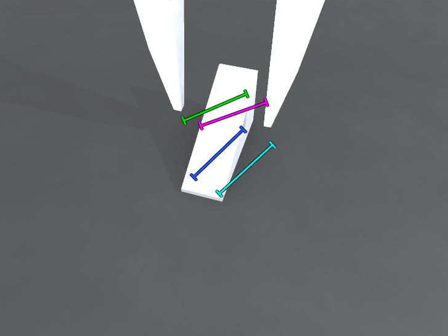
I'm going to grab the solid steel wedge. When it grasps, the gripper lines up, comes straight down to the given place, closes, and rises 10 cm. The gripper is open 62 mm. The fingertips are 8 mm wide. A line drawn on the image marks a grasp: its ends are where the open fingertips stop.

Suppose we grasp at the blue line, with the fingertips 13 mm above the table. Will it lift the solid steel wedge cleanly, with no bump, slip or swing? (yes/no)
no
